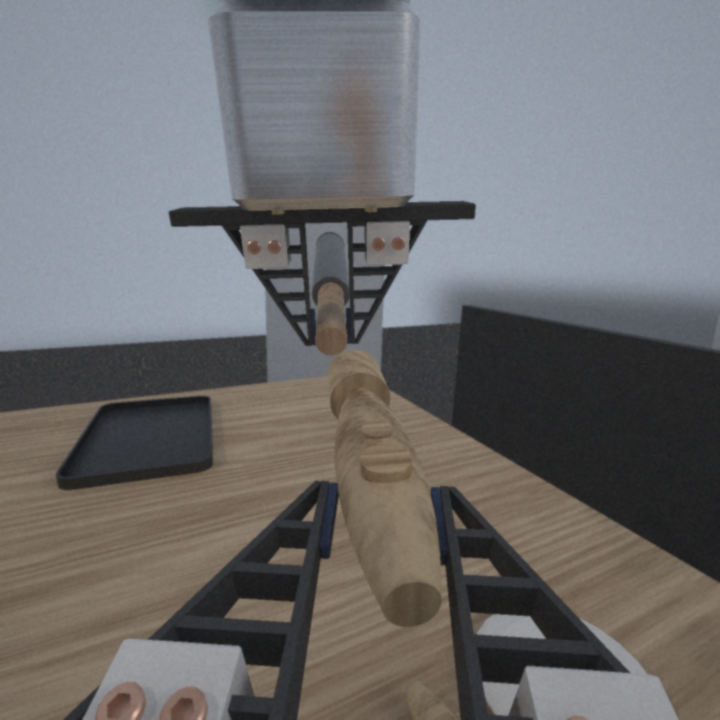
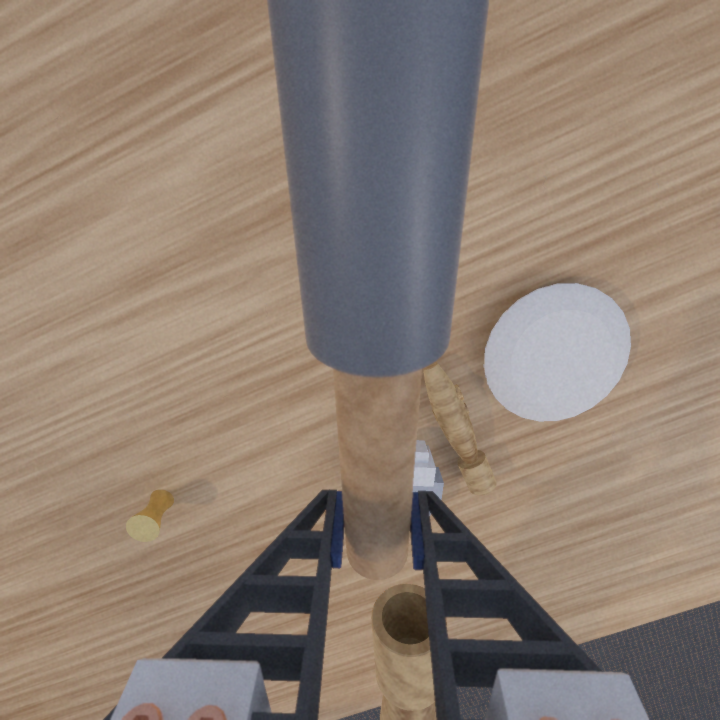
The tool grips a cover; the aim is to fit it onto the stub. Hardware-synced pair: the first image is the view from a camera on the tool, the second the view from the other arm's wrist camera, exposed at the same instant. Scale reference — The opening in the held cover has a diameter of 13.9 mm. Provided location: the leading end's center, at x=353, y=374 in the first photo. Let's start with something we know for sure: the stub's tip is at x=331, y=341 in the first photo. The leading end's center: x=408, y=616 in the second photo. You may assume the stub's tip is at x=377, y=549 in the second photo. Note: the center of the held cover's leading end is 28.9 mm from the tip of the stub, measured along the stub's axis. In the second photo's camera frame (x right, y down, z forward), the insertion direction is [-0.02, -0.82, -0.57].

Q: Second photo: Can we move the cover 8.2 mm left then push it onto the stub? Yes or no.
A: No. Swing the cover's rear end 3° left and 10° away from the camera, pivoting on its leading end. Then make that move, and guide it straight on.
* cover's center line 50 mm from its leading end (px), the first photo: x=371, y=445
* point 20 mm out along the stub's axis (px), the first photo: x=331, y=365
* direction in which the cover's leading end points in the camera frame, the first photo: [-0.11, -0.34, 0.93]
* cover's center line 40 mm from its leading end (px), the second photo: x=410, y=703
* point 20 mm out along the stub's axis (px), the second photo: x=377, y=594
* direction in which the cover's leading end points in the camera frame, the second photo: [-0.06, -0.91, -0.42]
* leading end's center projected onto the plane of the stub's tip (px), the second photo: x=414, y=554
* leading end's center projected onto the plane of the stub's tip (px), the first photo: x=350, y=338
